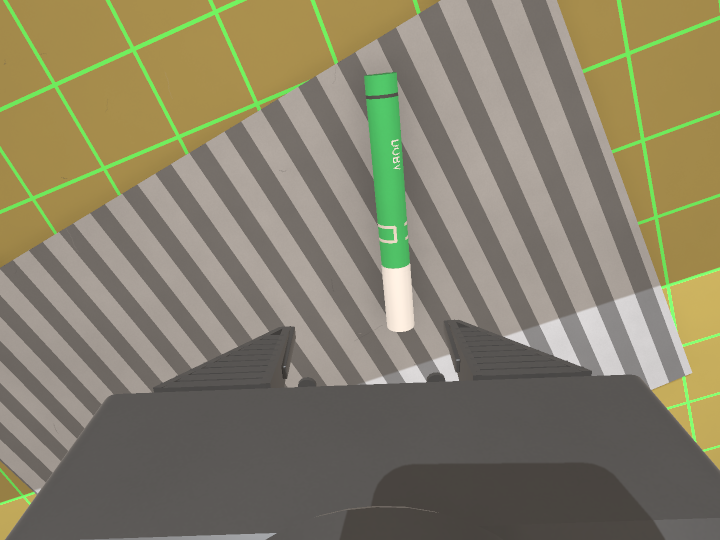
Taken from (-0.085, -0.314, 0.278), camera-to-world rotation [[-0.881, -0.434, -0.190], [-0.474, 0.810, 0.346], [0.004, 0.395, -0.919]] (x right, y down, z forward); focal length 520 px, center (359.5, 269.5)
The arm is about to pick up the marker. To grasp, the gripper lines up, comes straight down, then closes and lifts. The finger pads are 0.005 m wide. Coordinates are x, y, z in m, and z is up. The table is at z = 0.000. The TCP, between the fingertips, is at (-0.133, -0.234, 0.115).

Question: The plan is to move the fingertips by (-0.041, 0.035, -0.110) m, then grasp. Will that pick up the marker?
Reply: Yes
